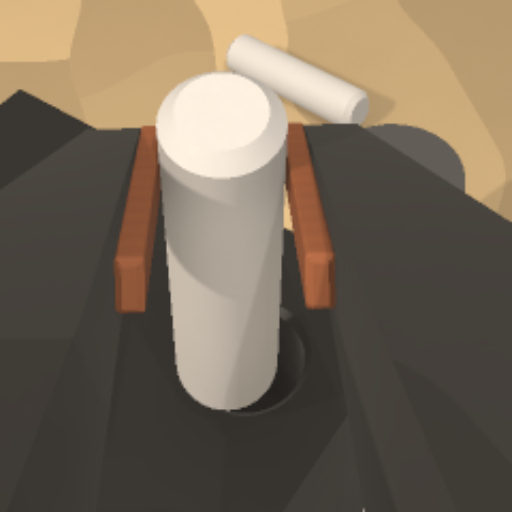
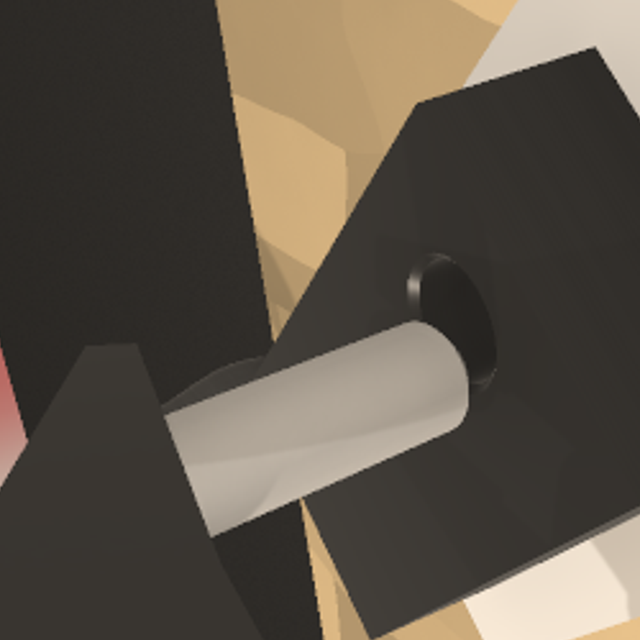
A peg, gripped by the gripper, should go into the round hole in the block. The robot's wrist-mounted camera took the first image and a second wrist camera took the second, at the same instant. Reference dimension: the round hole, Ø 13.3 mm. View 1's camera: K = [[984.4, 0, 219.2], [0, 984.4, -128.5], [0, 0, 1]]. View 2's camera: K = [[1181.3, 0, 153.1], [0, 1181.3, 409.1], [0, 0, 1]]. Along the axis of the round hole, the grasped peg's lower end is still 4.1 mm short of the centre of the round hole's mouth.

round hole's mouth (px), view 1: [247, 354]
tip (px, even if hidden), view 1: [226, 364]
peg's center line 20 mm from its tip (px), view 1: [224, 266]
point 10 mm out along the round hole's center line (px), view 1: [238, 297]
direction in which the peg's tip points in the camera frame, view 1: [0.01, 0.79, 0.61]
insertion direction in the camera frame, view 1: [0.12, 0.87, 0.48]
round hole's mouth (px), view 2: [449, 324]
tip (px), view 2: [438, 372]
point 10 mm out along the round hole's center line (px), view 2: [363, 356]
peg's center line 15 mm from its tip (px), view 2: [317, 422]
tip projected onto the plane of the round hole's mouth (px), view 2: [473, 358]
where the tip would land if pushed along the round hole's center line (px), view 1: [231, 387]

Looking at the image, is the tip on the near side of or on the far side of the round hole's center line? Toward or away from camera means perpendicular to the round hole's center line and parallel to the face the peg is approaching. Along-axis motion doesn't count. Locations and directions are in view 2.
near side

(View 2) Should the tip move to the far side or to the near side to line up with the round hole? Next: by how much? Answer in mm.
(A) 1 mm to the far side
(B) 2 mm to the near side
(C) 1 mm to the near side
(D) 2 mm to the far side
D

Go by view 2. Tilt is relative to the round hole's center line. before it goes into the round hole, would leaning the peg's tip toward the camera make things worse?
no

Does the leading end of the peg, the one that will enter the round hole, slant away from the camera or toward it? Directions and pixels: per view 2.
away

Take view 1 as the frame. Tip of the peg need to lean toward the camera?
Yes
